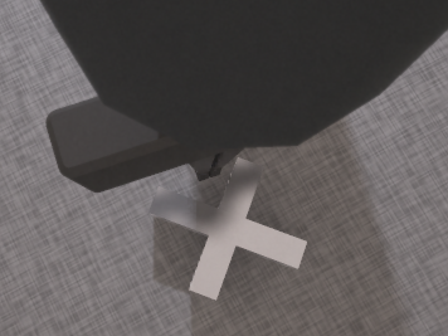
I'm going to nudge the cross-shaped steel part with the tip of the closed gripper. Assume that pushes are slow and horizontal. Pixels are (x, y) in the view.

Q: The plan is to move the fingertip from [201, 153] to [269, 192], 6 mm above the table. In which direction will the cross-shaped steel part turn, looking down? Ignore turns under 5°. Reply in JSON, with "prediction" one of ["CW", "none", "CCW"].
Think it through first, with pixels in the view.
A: In the view, it goes mostly right.
The center of mass is at [225, 228].
The push's line passes above the center of mass.
Pushing right, above the center of mass, turns it clockwise.
Answer: {"prediction": "CW"}
